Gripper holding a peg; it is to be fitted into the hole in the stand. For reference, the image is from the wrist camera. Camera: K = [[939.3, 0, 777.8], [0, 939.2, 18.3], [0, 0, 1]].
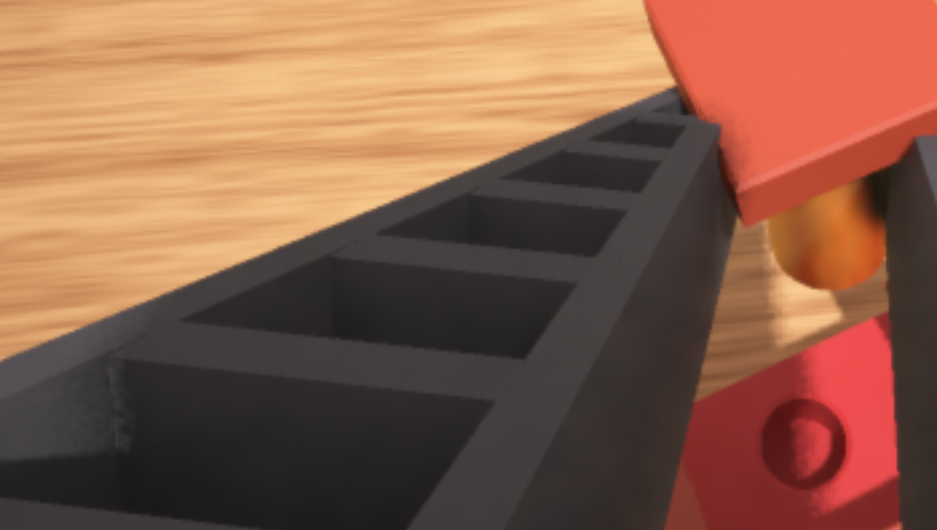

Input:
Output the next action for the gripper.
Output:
Swing the peg's top 6.4° right, pivoting on its bottom. Shift the peg 4.7 mm towards the camera. Then slide it straight in.

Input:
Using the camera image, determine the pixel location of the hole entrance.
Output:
(803,441)

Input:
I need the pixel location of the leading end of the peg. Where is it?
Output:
(829,234)

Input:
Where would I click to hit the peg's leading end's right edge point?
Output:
(890,240)

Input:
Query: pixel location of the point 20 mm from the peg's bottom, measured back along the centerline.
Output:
(821,150)

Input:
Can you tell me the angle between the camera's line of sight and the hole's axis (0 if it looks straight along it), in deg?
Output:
15.7

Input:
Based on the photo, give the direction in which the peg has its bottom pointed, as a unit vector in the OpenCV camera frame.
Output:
[0.09, 0.67, 0.74]

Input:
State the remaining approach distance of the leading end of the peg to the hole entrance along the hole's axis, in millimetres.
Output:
77.6 mm

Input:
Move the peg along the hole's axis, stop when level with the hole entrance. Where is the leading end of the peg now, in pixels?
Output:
(807,416)

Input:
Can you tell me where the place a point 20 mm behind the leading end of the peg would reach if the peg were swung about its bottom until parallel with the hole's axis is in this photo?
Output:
(839,156)
